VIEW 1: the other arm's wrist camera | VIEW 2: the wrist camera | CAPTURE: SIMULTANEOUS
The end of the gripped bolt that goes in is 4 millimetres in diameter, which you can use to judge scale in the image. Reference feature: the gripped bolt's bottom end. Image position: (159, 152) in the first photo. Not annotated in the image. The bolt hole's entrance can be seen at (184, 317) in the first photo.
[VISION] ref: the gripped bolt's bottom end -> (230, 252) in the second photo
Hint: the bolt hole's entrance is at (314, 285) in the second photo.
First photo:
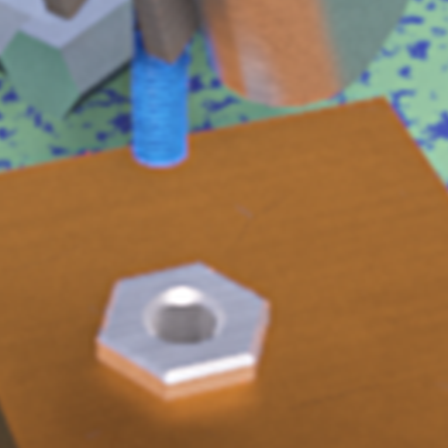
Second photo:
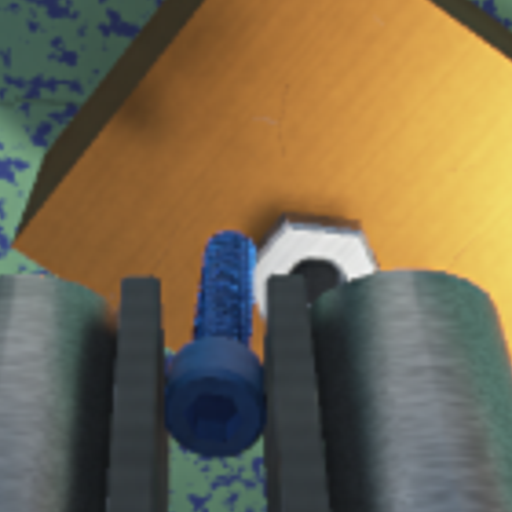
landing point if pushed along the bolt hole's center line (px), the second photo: (229, 206)
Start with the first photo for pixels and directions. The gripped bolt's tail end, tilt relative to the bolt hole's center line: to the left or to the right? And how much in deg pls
1° left
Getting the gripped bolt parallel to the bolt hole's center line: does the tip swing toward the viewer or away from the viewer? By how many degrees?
5° away
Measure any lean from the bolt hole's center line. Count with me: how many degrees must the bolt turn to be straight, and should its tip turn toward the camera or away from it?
5 degrees, away from the camera.
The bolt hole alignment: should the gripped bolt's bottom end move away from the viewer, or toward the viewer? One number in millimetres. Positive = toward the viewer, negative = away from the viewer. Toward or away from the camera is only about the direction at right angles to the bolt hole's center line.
10.2
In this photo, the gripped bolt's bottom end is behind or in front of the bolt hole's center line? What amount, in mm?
10.2 mm behind
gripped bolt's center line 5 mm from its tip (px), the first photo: (159, 93)
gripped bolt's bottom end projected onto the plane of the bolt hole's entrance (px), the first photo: (158, 224)
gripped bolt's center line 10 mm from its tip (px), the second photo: (222, 327)
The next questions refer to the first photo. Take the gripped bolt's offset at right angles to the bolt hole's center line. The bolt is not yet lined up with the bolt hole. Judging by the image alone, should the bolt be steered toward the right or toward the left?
Toward the right
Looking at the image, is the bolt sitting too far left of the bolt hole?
Yes
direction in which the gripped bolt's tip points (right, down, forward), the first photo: [-0.03, 0.84, 0.55]
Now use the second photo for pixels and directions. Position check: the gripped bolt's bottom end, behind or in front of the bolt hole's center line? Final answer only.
in front
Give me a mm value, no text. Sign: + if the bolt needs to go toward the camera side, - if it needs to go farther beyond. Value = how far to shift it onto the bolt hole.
-8.1
